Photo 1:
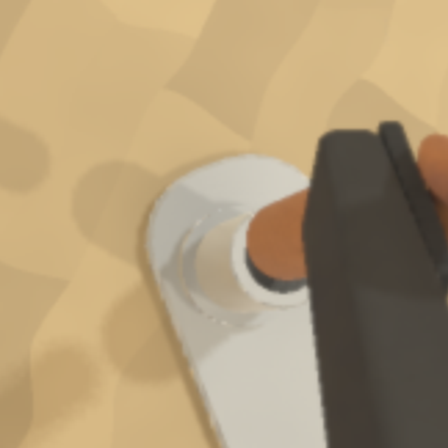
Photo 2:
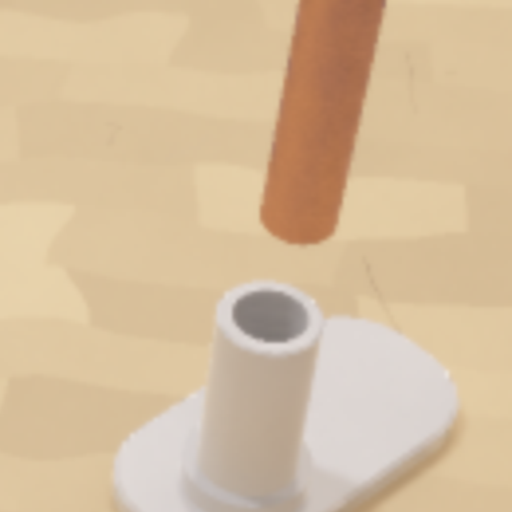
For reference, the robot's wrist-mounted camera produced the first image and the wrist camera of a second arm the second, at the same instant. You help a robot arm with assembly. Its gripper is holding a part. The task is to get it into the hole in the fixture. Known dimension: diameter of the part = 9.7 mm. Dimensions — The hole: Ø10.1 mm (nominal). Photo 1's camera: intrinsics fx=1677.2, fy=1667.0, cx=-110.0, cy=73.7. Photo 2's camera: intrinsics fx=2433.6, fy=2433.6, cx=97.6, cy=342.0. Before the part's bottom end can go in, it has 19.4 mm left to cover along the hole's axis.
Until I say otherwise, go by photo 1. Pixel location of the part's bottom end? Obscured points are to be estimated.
(284, 240)

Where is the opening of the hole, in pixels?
(282, 256)

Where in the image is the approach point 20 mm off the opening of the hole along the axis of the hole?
(318, 247)

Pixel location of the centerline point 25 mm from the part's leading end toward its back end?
(327, 227)

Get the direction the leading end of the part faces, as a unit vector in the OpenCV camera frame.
[0.04, 0.15, 0.99]

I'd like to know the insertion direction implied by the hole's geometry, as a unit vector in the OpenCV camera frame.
[0.01, 0.16, 0.99]

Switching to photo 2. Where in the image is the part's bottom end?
(297, 223)

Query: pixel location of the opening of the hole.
(270, 316)

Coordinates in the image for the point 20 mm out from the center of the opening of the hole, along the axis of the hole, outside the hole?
(289, 198)

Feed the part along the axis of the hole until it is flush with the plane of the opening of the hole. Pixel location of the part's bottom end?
(278, 337)

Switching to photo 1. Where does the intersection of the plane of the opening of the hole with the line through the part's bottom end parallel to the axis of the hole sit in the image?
(252, 249)

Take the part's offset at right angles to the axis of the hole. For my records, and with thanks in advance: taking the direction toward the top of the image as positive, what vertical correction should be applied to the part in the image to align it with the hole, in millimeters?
-1 mm

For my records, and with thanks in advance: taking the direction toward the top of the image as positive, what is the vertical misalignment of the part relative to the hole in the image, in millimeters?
+1 mm

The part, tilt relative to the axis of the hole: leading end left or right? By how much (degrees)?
right, 2 degrees

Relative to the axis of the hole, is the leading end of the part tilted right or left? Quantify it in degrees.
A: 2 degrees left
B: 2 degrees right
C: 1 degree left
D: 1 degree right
B

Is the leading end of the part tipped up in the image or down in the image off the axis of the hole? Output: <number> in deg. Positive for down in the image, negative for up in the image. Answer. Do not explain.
0

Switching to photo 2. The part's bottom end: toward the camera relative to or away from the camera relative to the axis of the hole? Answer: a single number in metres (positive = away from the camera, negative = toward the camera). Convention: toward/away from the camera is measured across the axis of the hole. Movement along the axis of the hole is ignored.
-0.004

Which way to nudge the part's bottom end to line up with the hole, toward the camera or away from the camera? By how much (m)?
away, 0.004 m

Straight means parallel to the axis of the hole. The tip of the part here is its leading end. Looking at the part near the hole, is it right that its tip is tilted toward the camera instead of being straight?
No

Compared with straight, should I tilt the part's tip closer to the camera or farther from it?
Closer to the camera.
